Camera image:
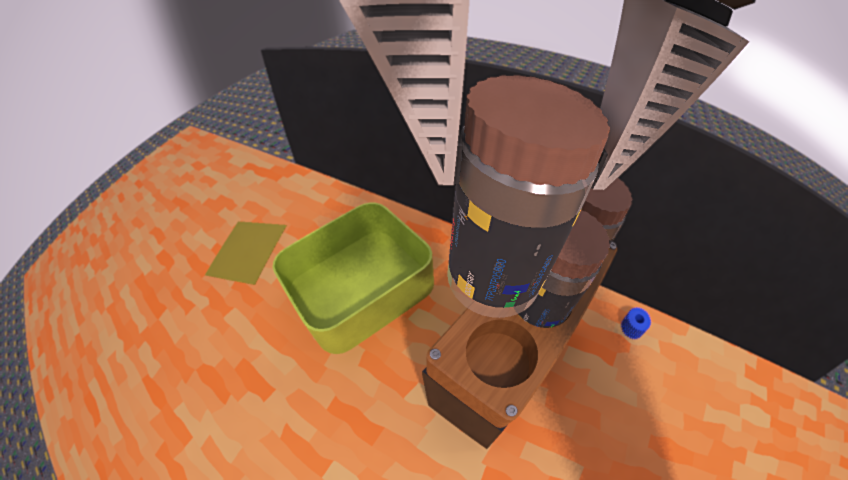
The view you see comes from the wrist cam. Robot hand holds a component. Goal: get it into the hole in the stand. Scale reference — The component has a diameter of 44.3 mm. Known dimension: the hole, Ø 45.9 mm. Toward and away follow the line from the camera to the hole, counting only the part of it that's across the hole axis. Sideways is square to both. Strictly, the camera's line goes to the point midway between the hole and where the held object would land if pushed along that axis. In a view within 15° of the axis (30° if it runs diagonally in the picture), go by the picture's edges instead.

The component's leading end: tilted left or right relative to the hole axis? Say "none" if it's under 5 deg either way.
none
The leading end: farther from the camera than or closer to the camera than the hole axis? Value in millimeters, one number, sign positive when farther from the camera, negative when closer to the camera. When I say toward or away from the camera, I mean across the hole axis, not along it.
6
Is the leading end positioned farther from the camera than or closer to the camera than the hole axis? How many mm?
6 mm farther
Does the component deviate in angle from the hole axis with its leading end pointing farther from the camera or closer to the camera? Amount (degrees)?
1 deg farther
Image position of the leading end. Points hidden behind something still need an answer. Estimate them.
(494, 277)
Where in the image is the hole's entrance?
(502, 352)
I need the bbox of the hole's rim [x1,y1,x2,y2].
[465, 319, 538, 387]
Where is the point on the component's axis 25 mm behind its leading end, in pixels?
(504, 244)
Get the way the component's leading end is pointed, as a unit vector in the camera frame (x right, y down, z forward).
[0.00, 0.62, 0.78]
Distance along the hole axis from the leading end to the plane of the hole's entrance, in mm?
64 mm
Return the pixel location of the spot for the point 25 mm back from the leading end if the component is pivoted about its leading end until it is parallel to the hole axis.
(503, 243)
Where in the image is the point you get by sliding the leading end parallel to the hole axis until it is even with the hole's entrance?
(477, 333)
